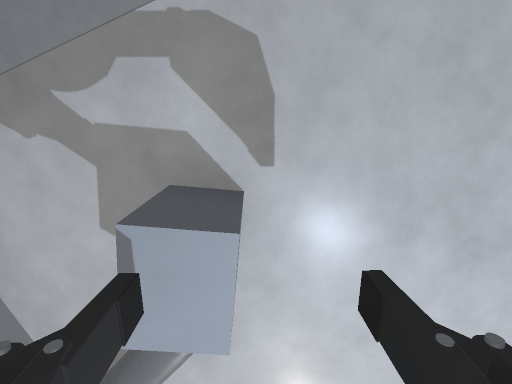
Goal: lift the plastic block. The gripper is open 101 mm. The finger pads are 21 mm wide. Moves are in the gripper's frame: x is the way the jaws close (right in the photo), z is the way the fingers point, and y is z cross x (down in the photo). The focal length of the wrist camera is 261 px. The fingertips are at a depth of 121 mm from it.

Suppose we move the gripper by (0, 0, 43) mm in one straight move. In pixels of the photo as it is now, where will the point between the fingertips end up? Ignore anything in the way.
(251, 249)

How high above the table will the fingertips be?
63 mm

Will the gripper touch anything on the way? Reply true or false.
true
